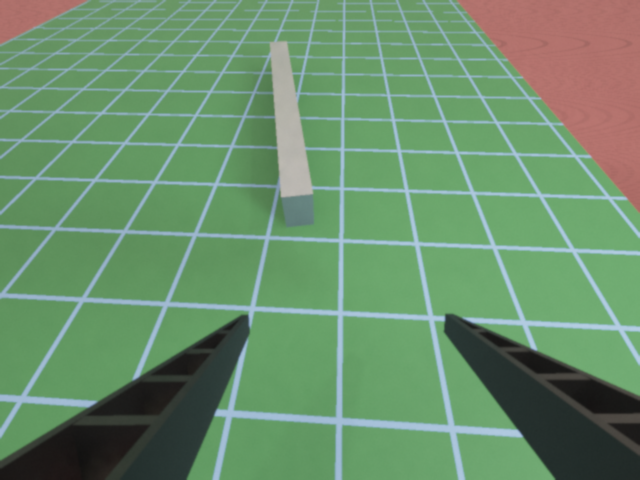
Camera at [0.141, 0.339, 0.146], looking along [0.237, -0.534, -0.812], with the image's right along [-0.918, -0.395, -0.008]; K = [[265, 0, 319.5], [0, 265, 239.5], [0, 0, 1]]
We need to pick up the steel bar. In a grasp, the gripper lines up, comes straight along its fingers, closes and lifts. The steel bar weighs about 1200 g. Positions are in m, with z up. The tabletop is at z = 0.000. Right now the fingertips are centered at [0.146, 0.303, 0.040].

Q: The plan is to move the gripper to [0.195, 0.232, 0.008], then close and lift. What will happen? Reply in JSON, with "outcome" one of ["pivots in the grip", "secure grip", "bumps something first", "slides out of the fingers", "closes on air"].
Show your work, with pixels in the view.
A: Open fingertips: [254, 215] and [368, 215]
Their height above the table: 0.008 m
Way in: clear.
The fingers overlap it by 0.009 m from their tips.
Width at the pads: 0.019 m
Once gripped, the pads press on it about 5° from head-on.
Weight: about 1200 g
Center of mass: [286, 110]
That's more twist than the pads can resist.
Answer: {"outcome": "pivots in the grip"}

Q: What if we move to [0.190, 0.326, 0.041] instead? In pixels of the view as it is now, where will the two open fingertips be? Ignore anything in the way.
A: [122, 331] and [321, 330]
